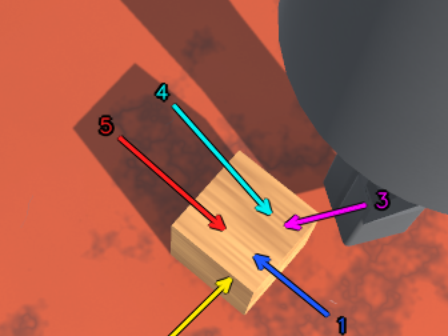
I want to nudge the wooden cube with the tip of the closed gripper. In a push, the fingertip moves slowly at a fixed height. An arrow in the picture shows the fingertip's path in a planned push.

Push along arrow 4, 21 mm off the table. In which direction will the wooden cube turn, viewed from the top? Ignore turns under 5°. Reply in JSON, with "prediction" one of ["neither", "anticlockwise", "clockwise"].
{"prediction": "clockwise"}
